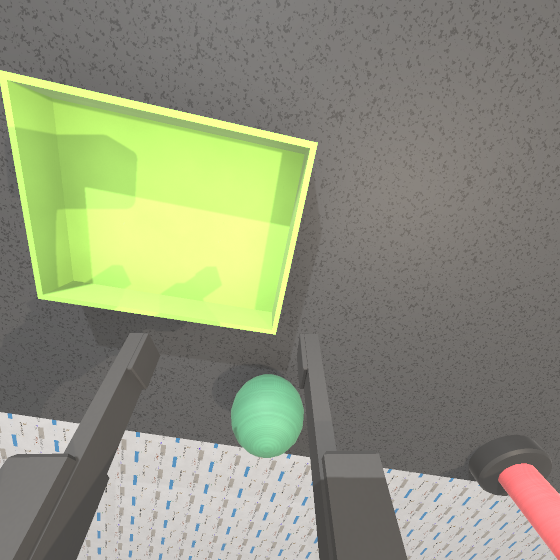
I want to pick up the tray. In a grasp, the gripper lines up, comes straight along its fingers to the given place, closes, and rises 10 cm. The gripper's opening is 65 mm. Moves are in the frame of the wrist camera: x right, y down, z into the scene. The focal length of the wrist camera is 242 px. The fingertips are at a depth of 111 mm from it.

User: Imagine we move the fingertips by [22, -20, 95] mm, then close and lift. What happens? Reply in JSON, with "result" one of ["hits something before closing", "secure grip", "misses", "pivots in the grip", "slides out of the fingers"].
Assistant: {"result": "secure grip"}

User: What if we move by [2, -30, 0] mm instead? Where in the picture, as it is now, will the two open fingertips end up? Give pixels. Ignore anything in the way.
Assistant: [159, 279] and [302, 281]

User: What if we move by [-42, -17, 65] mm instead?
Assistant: [143, 296] and [233, 297]

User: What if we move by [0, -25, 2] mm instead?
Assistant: [157, 289] and [297, 290]

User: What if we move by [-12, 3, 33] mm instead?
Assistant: [164, 334] and [274, 335]

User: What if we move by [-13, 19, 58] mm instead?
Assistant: [179, 349] and [273, 350]

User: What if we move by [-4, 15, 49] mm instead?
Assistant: [188, 347] and [287, 347]

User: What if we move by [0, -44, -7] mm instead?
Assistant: [146, 244] and [299, 247]

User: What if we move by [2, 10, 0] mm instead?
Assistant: [158, 366] and [301, 366]
